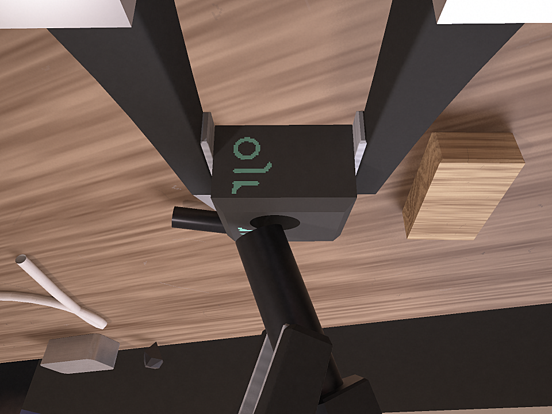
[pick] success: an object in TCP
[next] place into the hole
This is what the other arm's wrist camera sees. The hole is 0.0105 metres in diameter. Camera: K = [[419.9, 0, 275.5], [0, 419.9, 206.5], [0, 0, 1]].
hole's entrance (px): (274, 223)
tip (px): (258, 234)
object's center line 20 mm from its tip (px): (294, 329)
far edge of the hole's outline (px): (274, 230)
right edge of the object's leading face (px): (282, 226)
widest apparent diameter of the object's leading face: 49 px
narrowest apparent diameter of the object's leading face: 13 px
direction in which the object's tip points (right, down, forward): [-0.35, -0.89, 0.30]
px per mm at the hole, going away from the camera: 1.5
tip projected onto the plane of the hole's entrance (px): (259, 222)
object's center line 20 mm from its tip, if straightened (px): (257, 336)
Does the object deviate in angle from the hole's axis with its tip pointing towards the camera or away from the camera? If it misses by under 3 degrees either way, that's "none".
none
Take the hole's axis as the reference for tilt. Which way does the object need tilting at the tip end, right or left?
Right
